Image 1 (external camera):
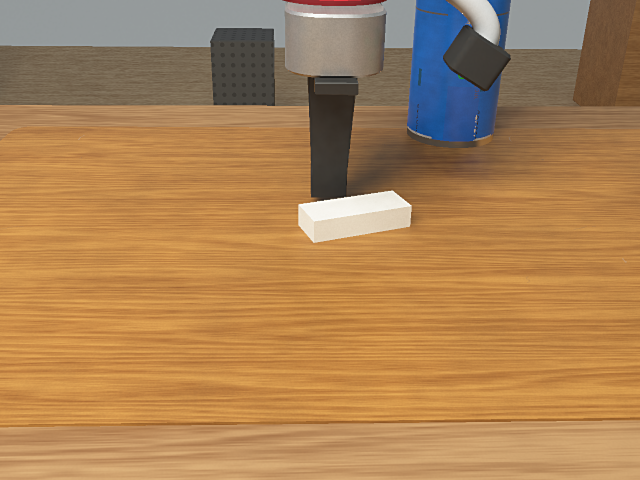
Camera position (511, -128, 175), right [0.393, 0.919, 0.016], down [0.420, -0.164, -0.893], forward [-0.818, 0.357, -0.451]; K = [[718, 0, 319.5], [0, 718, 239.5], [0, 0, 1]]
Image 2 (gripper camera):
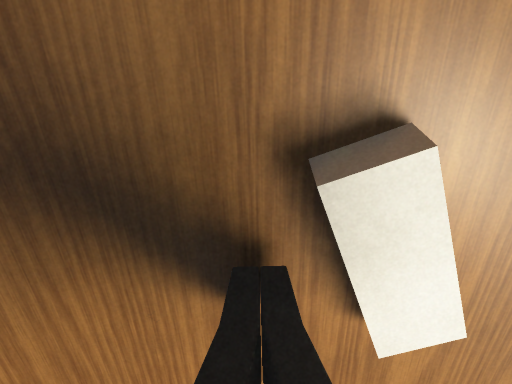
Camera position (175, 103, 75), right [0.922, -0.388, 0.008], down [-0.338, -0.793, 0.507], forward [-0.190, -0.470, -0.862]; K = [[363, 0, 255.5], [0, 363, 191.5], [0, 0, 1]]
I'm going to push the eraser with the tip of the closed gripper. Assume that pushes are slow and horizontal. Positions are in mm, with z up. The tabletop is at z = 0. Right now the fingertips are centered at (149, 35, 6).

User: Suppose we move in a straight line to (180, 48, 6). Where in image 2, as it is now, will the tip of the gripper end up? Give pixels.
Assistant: (363, 220)

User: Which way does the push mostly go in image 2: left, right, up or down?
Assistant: right

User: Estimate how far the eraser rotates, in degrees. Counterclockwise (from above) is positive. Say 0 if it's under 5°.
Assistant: -21
